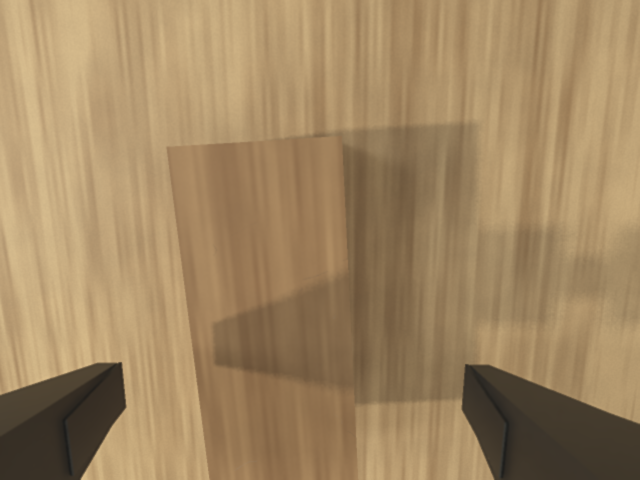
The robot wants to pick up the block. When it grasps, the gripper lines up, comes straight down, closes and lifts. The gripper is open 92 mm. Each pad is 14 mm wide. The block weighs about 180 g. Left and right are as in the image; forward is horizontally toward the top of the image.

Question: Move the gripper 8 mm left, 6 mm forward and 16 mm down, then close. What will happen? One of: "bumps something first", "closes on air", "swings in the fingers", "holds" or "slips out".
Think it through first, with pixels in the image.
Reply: Open fingertips: (122, 339) and (422, 341)
Their height above the table: 56 mm
Way in: clear.
Between the pads: nothing. They close 6 mm short of it.
Answer: closes on air

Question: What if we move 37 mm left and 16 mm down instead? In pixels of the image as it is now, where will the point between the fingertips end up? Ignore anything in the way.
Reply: (177, 358)

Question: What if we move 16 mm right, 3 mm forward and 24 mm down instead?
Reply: (346, 336)

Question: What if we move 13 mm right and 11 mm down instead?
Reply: (339, 365)

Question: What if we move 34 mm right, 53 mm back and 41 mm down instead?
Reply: (389, 452)
